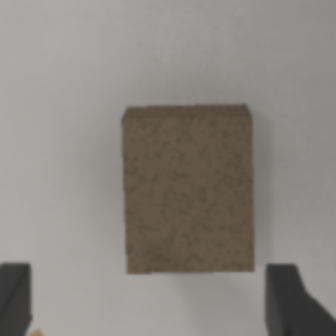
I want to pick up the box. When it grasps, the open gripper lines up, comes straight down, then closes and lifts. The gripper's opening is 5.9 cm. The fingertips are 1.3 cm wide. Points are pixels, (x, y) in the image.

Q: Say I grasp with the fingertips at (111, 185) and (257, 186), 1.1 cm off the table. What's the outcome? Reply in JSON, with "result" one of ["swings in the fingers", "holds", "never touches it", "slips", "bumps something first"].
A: {"result": "holds"}
